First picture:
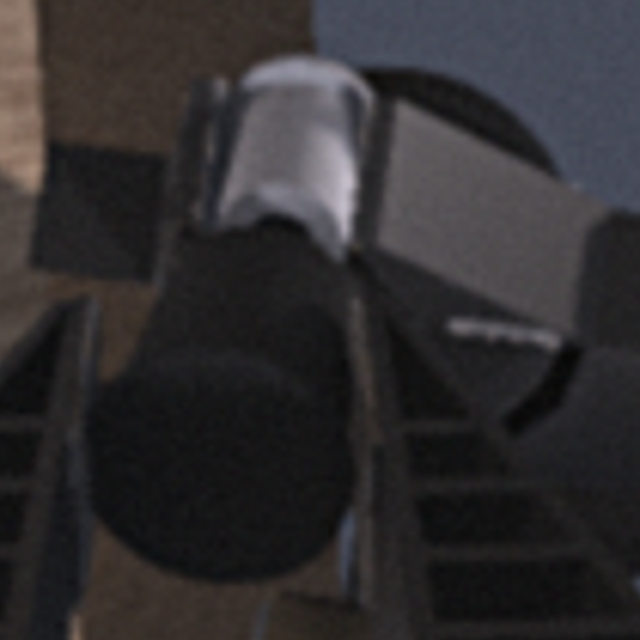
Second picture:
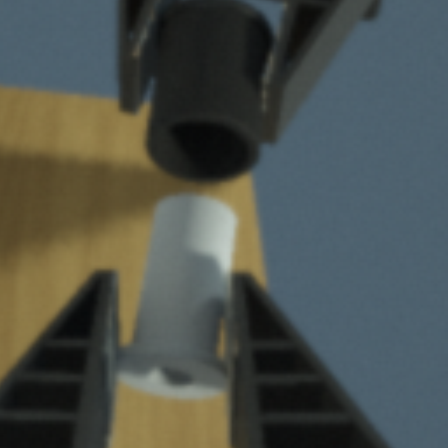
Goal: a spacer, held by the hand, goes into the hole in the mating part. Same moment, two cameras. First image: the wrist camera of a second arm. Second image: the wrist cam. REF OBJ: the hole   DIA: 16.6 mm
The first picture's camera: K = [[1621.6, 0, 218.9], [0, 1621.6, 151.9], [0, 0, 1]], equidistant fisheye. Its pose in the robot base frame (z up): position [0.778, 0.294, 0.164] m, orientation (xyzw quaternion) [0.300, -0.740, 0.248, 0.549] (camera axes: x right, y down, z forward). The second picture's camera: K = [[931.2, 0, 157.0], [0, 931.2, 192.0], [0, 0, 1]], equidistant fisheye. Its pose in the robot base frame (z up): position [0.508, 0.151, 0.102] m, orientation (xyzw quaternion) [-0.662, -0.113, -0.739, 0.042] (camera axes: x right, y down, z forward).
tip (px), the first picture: (279, 244)
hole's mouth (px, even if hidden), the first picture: (261, 317)
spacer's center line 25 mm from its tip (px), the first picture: (298, 140)
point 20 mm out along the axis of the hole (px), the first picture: (288, 229)
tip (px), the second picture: (195, 216)
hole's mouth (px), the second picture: (202, 150)
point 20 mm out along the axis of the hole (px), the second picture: (191, 249)
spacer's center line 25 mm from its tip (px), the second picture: (173, 353)
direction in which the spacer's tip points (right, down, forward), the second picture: [0.15, -0.84, 0.52]
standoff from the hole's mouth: 12 mm
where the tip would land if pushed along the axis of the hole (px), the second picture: (201, 157)
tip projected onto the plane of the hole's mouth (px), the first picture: (261, 300)
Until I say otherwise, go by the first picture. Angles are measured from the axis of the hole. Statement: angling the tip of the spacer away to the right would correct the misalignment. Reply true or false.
false
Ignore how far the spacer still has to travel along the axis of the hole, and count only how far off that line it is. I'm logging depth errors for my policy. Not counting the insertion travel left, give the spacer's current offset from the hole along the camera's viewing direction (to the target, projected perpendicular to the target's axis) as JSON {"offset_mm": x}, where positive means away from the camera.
{"offset_mm": -2}
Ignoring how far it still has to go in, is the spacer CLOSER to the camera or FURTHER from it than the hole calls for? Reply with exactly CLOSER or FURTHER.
CLOSER
